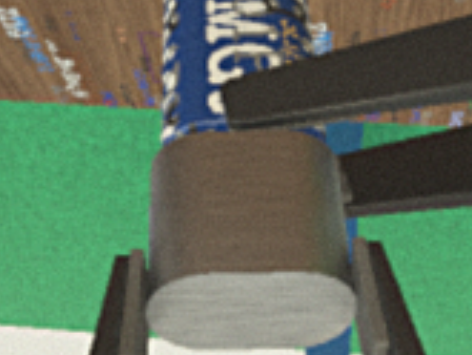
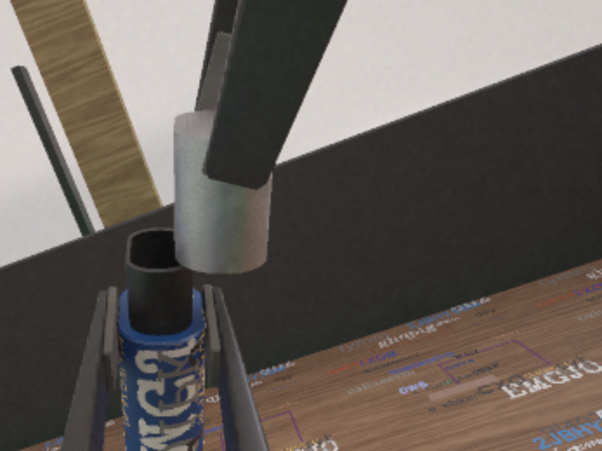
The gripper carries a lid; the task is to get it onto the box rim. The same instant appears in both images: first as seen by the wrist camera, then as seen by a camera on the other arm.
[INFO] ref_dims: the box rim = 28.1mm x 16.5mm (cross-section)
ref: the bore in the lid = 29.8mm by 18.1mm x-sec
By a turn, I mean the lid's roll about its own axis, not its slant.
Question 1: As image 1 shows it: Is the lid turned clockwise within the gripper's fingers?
Yes
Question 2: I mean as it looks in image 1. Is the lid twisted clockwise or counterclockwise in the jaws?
Clockwise
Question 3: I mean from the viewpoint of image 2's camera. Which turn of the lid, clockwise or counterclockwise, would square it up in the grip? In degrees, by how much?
3° counterclockwise
